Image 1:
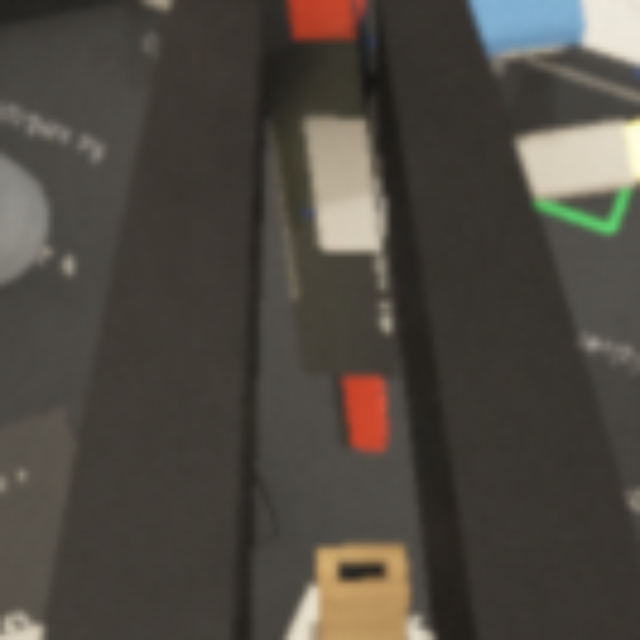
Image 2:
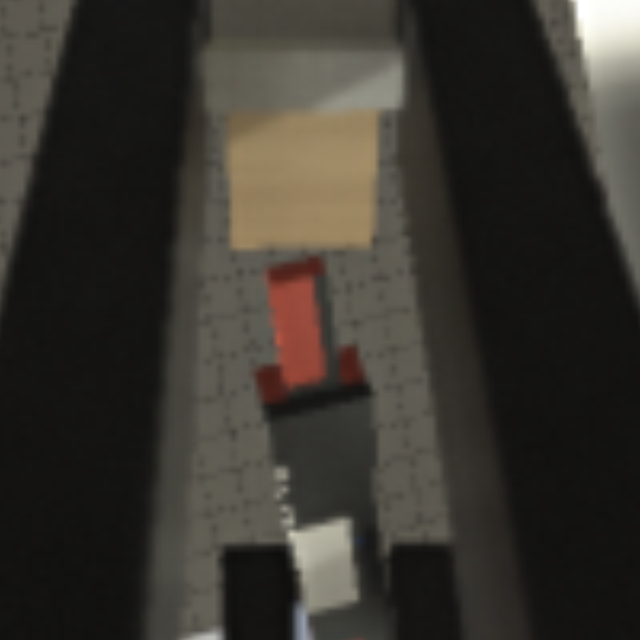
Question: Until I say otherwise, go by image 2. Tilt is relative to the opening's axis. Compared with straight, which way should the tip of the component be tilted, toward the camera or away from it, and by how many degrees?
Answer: Toward the camera, 7°
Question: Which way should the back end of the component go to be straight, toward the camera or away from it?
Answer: Away from the camera, by 7°.
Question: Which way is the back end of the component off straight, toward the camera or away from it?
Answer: Toward the camera, by 7°.
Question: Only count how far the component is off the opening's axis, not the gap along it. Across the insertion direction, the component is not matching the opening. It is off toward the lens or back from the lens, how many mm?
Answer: Back from the lens, 7.0 mm.
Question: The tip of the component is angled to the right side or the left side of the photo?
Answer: It is angled to the left side.
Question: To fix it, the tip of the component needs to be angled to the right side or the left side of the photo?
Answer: It needs to be angled to the right side.
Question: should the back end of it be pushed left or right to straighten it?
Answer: left
